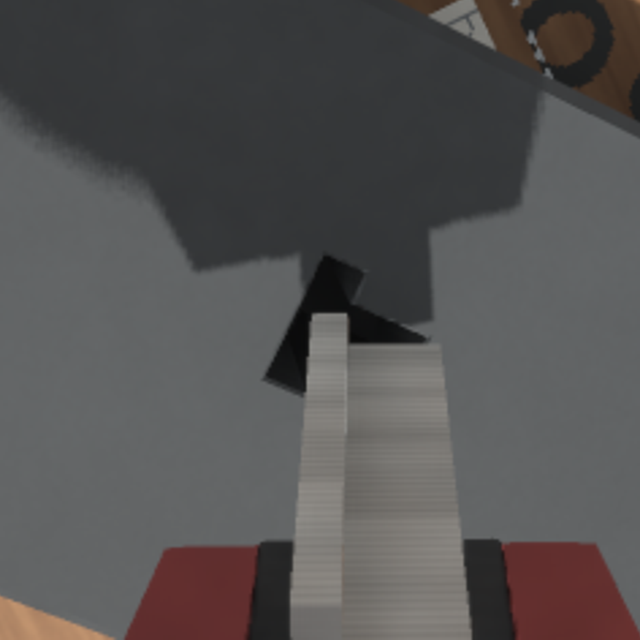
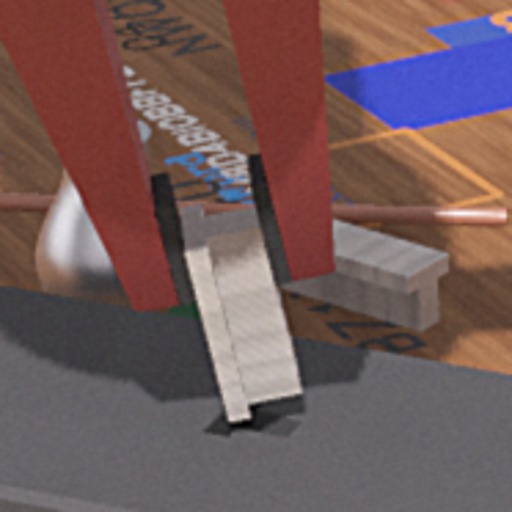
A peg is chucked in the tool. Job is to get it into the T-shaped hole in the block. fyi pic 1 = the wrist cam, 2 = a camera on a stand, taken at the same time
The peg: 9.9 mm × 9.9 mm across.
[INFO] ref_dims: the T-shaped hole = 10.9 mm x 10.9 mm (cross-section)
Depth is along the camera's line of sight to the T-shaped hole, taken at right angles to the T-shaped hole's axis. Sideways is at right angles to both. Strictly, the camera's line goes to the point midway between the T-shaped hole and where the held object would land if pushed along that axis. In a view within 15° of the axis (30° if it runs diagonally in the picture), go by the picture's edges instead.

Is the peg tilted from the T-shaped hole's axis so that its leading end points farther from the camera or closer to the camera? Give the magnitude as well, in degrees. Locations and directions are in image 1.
9° closer
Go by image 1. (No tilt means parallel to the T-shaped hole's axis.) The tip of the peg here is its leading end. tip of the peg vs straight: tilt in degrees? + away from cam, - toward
-9°
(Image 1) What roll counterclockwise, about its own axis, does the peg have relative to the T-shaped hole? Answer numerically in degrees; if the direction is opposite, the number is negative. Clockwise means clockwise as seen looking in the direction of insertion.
29
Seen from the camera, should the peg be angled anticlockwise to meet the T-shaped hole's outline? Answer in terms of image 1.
No
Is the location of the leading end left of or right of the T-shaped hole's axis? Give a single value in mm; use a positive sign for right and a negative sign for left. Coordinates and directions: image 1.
0.6
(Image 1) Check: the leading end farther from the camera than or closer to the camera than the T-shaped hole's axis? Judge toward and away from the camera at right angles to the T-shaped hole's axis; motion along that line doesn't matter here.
Farther
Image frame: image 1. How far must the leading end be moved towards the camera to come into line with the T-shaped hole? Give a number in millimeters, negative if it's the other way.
0.9
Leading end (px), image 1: [376, 369]
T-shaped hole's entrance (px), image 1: [354, 342]
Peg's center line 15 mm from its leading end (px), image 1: [379, 505]
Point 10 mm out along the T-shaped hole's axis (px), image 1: [377, 388]
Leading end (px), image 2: [263, 389]
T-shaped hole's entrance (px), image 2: [256, 420]
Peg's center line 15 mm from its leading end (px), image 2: [241, 303]
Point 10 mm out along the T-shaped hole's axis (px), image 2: [254, 352]
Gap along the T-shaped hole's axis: 4.8 mm
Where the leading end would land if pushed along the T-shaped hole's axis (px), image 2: [264, 422]
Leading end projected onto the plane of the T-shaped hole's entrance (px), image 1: [366, 347]
